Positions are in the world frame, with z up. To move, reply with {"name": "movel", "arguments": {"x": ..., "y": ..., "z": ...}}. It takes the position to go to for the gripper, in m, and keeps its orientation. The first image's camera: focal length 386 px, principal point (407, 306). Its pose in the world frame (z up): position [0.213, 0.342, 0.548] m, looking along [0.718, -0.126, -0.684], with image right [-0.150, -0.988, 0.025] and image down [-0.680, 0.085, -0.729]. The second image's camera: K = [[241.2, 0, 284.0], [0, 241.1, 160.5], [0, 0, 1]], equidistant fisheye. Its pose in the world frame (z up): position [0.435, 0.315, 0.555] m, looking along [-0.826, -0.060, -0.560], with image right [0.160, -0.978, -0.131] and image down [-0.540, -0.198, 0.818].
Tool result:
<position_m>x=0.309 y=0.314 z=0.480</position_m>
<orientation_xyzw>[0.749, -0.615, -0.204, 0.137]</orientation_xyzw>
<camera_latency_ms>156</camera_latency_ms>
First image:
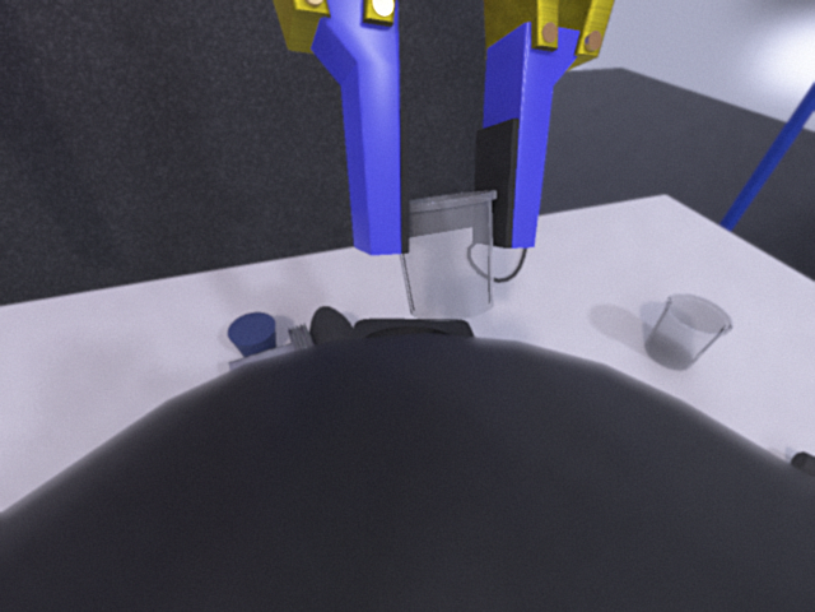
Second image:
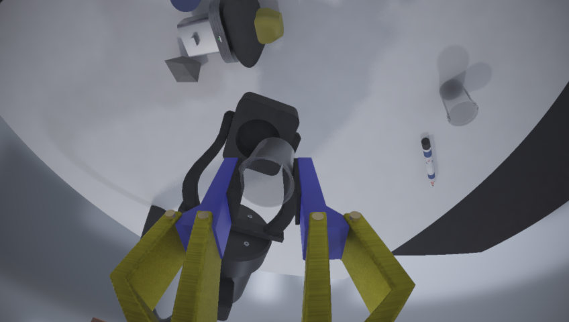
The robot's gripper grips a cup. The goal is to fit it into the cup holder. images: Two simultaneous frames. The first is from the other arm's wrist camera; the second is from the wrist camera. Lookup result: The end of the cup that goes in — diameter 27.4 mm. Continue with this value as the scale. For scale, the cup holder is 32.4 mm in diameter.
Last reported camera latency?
156 ms

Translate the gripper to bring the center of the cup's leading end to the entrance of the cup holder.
{"name": "movel", "arguments": {"x": 0.306, "y": 0.328, "z": 0.468}}

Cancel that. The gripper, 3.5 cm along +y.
{"name": "movel", "arguments": {"x": 0.309, "y": 0.349, "z": 0.480}}
